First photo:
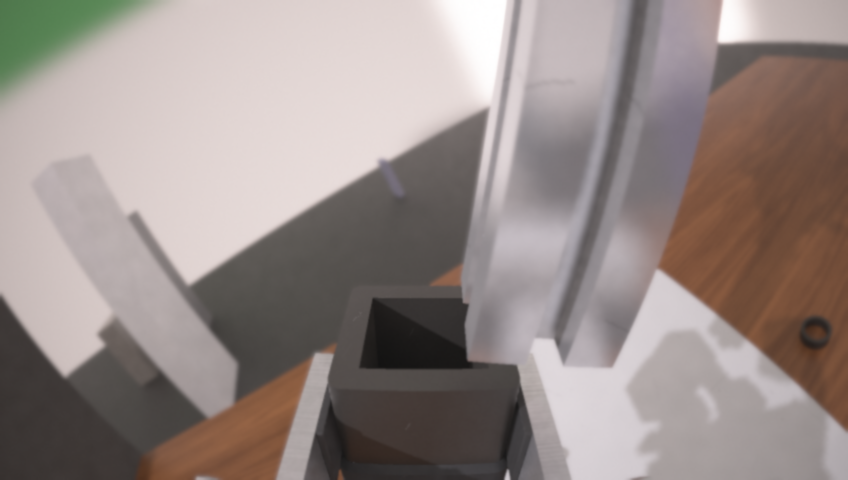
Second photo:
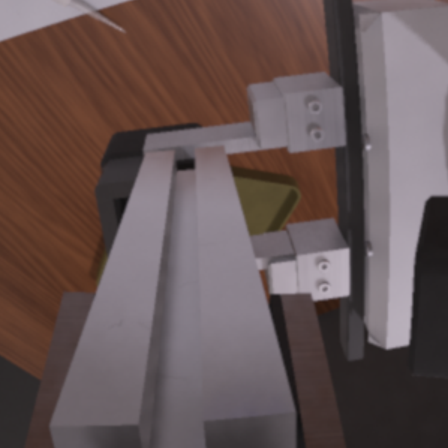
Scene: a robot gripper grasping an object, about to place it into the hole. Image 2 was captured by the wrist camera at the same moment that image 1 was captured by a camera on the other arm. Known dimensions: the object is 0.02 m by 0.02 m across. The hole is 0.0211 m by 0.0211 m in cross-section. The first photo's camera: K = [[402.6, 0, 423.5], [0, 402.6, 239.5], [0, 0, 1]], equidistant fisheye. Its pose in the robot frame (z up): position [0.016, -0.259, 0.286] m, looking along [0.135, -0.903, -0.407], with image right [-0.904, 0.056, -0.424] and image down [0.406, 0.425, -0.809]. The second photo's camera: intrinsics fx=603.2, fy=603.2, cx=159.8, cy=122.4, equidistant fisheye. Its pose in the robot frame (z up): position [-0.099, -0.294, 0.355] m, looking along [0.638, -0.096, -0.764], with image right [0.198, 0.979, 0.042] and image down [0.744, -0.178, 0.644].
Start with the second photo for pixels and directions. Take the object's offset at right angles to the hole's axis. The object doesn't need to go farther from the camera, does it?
Yes, it does.

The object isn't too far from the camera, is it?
No, it isn't.

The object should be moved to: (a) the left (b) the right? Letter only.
a

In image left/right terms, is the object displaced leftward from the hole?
No

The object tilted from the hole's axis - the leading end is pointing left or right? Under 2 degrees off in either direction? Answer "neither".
neither

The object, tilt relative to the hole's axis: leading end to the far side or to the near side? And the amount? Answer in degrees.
far side, 7 degrees

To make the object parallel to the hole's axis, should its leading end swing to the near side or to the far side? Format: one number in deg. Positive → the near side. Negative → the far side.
7

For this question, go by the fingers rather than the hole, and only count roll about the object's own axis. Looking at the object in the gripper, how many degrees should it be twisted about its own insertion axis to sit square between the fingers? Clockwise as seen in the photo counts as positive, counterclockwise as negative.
6°

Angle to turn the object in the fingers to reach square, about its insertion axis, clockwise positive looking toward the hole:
+6°

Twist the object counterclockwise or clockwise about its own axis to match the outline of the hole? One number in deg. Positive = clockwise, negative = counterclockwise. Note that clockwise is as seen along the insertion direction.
-2

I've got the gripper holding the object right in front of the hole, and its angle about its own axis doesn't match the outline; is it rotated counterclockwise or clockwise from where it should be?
It's rotated 2° clockwise from where it should be.
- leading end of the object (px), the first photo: (530, 319)
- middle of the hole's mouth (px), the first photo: (423, 329)
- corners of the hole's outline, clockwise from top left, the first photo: (372, 297), (475, 297), (489, 368), (358, 368)
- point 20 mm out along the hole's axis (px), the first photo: (423, 228)
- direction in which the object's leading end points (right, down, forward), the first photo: [-0.11, 0.89, 0.44]
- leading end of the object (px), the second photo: (188, 186)
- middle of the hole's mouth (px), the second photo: (155, 228)
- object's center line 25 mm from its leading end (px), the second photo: (188, 216)
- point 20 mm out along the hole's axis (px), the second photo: (150, 261)
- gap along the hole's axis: 1.06 cm
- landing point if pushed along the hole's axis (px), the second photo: (188, 172)
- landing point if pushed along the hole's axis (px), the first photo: (520, 371)

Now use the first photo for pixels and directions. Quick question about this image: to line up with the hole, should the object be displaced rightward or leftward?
It should be displaced leftward.
